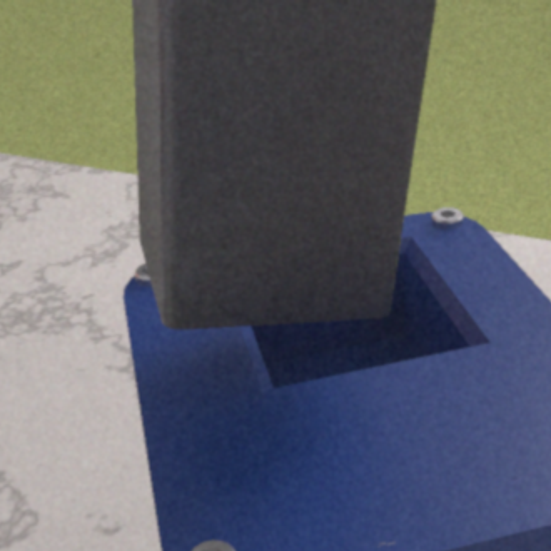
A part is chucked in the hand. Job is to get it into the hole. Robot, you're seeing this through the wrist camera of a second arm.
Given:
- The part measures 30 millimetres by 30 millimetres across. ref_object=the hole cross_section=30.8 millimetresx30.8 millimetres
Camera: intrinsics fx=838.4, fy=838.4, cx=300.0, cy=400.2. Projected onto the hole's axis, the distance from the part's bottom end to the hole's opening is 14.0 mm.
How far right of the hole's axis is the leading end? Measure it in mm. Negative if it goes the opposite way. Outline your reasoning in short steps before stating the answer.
Leading end at [257, 273], hole at [345, 304]
Gap along the axis ≈ 14.0 mm
Pushed straight in, it lands at [267, 353]
Its miss has a component of 81.5 px left
Scale that way ≈ 6.41 px/mm
Offset = 81.5 / 6.41 = 12.7 mm
Answer: -12.7

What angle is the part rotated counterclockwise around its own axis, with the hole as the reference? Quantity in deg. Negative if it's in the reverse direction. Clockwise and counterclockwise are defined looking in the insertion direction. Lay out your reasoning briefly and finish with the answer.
Across its leading end, its midline runs from [149, 278] to [358, 268]
Matched to the hole, that would run from [149, 276] to [359, 269]
So it's rolled about 1° counterclockwise
Answer: +1

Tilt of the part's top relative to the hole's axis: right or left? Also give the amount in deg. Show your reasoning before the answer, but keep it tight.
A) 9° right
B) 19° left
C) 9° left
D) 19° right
Leading end at [257, 273]
30 mm back along its center line: [269, 45]
If it were straight, that would be at [230, 52]
The difference has a component of 38.4 px right
At about 8.39 px/mm, that's 38.4 / 8.39 = 4.6 mm
Its top leans asin(4.6 / 30) = 9° that way, so its leading end points left
Answer: A

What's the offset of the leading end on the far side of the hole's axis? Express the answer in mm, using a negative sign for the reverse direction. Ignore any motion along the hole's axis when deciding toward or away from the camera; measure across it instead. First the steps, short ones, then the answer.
Leading end at [257, 273], hole at [345, 304]
Gap along the axis ≈ 14.0 mm
Pushed straight in, it lands at [267, 353]
Its miss has a component of 42.4 px toward the camera
Scale that way ≈ 3.64 px/mm
Offset = 42.4 / 3.64 = 11.6 mm
Answer: -11.6

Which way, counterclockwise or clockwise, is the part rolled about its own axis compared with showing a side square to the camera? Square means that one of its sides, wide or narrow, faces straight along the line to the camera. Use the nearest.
counterclockwise

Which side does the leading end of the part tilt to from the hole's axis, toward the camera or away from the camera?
toward

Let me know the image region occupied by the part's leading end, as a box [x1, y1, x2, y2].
[137, 229, 395, 331]

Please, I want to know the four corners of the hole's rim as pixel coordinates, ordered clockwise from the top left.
[234, 275], [404, 243], [472, 338], [272, 379]

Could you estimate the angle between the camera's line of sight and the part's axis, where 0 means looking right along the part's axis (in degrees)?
65

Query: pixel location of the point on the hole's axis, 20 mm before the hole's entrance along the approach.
[339, 189]

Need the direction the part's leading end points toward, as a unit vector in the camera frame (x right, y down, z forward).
[-0.08, 0.83, 0.55]

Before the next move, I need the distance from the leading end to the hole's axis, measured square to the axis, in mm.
17.3
